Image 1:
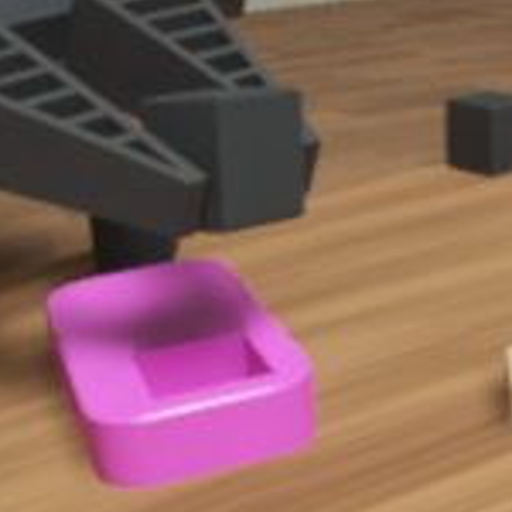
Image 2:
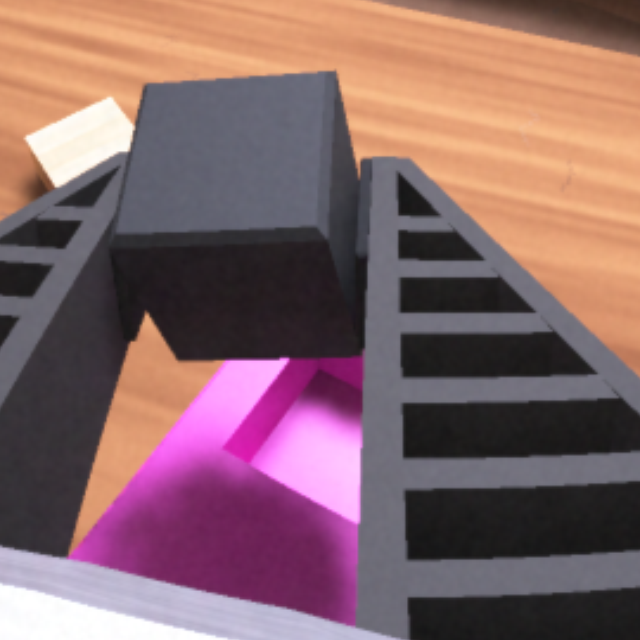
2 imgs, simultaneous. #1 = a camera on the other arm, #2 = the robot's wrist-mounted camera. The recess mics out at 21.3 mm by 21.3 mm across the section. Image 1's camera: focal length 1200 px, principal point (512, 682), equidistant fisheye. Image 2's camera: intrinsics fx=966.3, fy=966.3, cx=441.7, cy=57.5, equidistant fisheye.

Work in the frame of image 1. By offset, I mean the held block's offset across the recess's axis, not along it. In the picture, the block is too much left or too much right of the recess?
Too much right
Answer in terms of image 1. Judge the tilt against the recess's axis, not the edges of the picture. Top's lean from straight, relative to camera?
8° away from the camera.
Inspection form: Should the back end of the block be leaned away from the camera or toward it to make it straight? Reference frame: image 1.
The back end should be leaned 8° toward the camera.
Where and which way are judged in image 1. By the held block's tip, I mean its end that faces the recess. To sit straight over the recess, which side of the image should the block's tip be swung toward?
Right
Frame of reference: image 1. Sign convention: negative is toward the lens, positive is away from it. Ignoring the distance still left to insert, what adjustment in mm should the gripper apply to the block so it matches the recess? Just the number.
-1.5
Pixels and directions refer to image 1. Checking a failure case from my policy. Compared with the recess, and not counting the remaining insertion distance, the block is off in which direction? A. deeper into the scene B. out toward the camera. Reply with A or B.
A
